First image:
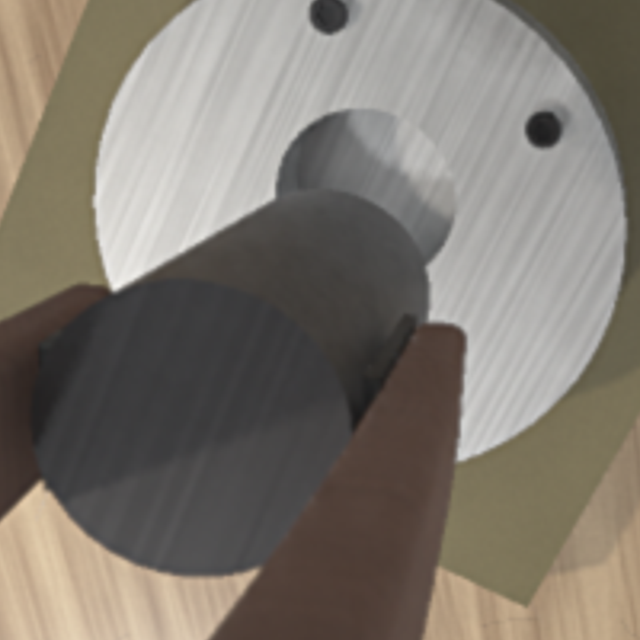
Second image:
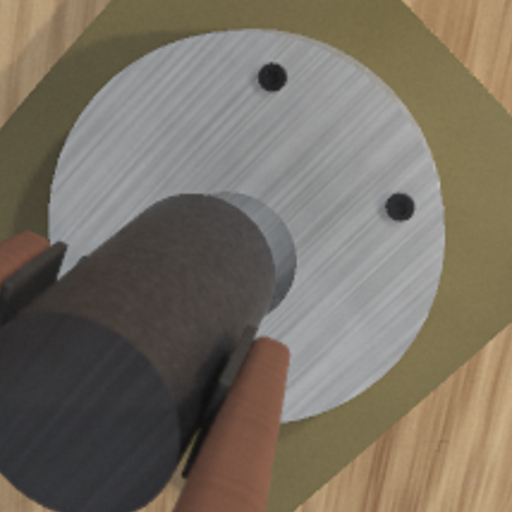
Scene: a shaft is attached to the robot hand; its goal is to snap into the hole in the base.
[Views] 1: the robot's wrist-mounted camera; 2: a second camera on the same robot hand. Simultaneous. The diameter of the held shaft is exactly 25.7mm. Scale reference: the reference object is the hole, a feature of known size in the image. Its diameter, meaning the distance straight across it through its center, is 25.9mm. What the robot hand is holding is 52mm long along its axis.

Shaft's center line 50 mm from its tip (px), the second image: (77, 412)
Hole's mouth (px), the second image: (228, 259)
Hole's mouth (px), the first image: (365, 198)
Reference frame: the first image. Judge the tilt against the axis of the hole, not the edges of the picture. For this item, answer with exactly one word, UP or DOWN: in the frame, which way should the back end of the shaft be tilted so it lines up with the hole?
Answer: DOWN
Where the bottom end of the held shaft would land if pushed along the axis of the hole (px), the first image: (374, 237)
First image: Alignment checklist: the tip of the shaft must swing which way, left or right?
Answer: right
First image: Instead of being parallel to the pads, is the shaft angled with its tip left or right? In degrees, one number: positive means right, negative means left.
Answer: -2
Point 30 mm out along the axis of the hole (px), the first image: (312, 248)
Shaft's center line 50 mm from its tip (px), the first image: (200, 424)
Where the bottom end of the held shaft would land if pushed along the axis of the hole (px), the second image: (231, 229)
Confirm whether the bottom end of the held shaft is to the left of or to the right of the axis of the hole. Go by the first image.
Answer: Right
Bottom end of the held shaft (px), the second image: (196, 272)
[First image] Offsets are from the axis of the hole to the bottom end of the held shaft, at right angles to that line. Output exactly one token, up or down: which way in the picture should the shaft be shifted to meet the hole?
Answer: up
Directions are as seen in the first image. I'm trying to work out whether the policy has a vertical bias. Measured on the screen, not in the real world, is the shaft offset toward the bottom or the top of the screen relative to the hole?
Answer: Bottom
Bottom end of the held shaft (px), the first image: (325, 293)
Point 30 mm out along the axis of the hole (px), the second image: (192, 308)
